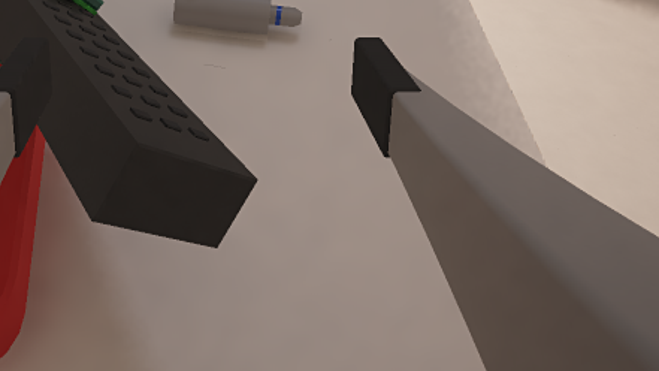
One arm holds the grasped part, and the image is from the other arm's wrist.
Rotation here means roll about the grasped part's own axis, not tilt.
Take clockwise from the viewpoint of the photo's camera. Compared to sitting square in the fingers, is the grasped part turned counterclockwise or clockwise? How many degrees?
Counterclockwise, 13°
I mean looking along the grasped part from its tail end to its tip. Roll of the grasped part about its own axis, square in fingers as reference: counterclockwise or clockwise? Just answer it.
Clockwise
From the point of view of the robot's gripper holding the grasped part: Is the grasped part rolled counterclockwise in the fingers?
No
